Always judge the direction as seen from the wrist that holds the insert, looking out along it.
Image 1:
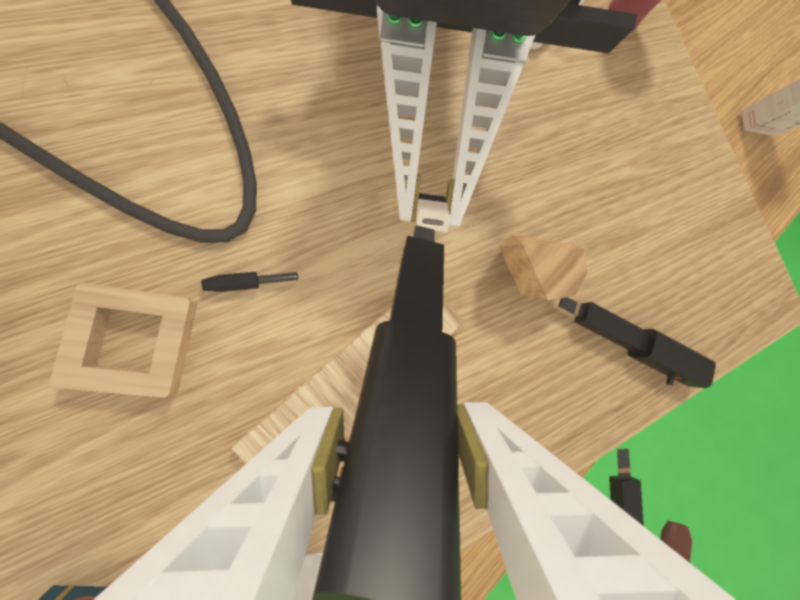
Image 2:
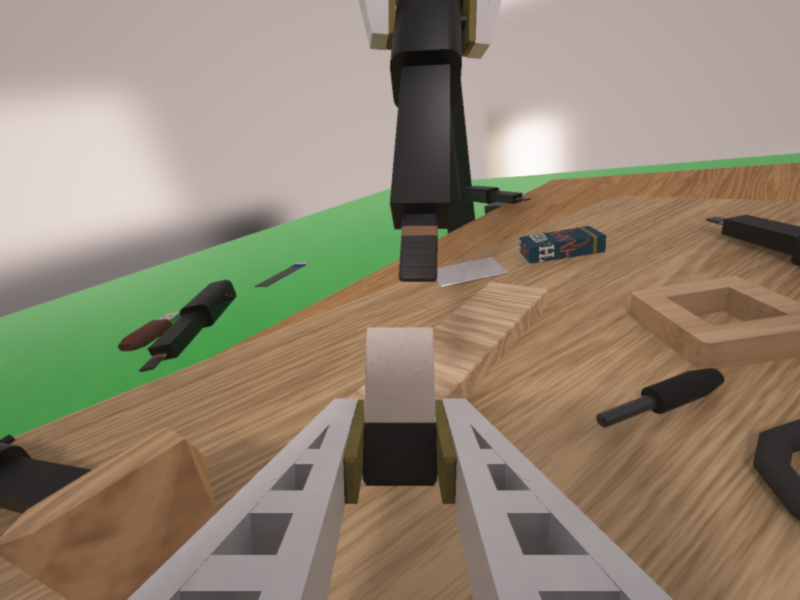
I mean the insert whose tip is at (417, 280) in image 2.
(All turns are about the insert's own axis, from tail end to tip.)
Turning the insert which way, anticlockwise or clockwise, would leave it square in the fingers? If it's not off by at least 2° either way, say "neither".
anticlockwise
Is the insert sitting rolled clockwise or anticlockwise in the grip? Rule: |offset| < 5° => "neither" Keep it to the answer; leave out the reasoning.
clockwise
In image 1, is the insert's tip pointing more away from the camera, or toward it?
away
